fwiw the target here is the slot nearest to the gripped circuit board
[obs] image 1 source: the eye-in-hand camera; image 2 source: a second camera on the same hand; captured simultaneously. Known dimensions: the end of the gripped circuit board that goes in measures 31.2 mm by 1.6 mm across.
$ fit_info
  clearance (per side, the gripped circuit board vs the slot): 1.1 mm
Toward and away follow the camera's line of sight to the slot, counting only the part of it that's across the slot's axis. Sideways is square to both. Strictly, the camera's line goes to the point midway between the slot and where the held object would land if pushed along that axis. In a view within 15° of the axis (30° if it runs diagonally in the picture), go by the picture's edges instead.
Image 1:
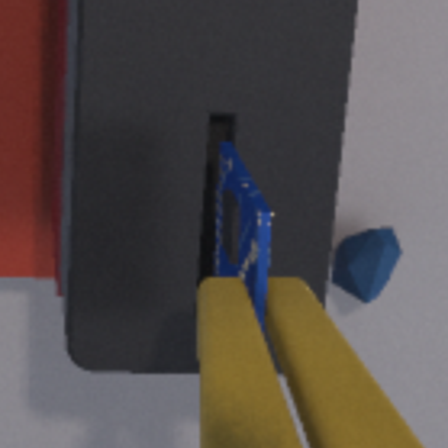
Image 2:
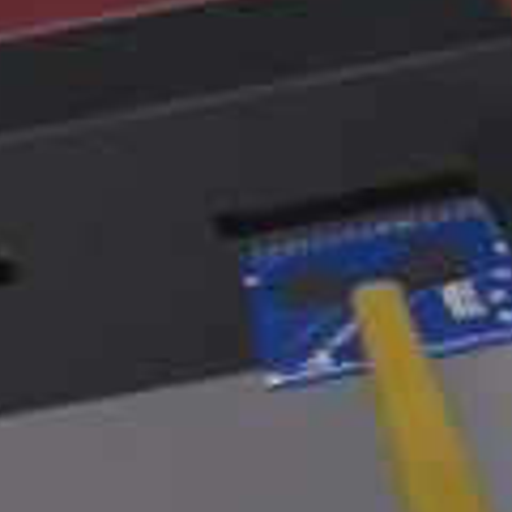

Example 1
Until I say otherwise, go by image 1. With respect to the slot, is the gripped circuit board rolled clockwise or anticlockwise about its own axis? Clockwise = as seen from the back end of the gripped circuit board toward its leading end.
anticlockwise

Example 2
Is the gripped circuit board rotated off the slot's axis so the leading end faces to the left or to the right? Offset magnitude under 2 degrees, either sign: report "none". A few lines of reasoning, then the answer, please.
Leading end at (220, 239)
30 mm back along its center line: (257, 321)
If it were straight, that would be at (251, 320)
The difference has a component of 5.4 px to the right
At about 7.59 px/mm, that's 5.4 / 7.59 = 0.7 mm
Its back end leans asin(0.7 / 30) = 1° that way, so its leading end points to the left
=> none
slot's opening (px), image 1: (214, 217)
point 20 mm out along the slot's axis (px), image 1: (232, 265)
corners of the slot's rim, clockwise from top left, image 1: (209, 114), (234, 115), (218, 314), (195, 314)
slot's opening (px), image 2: (344, 208)
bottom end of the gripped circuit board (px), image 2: (361, 230)
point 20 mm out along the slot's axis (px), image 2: (371, 287)
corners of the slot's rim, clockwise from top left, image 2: (216, 219), (470, 172), (473, 197), (221, 244)
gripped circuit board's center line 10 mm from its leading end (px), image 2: (374, 268)
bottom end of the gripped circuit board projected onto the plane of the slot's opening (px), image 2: (352, 205)
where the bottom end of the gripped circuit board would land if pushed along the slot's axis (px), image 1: (214, 223)
